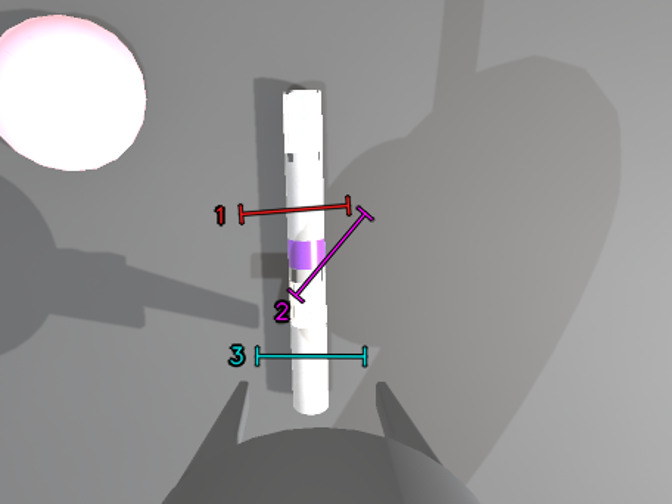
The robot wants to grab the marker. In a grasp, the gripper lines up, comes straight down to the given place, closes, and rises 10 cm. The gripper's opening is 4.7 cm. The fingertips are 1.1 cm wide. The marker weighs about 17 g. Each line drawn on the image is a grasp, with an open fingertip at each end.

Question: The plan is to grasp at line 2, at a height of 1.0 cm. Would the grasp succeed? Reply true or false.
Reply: false
